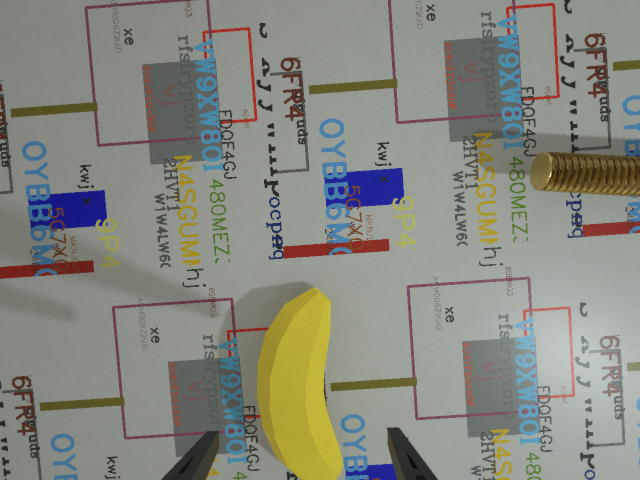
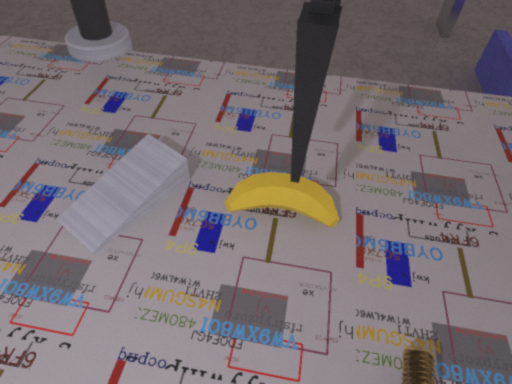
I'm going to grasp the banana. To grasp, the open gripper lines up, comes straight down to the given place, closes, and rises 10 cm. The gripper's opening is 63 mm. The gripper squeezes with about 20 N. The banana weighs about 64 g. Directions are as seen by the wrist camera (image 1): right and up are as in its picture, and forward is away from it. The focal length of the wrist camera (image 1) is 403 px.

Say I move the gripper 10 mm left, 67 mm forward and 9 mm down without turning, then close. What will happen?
It's held firmly, and lifts cleanly.

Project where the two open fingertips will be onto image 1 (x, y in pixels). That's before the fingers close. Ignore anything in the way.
[232, 394] and [348, 391]

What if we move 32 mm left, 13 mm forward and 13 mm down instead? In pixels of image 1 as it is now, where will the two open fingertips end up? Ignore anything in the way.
[148, 454] and [302, 451]

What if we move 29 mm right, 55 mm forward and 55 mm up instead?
[302, 278] and [425, 275]

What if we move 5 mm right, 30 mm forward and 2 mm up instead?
[245, 401] and [386, 398]
